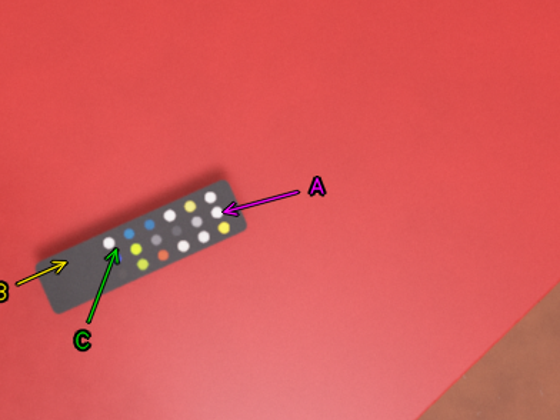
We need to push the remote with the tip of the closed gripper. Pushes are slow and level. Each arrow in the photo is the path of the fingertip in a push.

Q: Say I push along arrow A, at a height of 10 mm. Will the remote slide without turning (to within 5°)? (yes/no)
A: yes
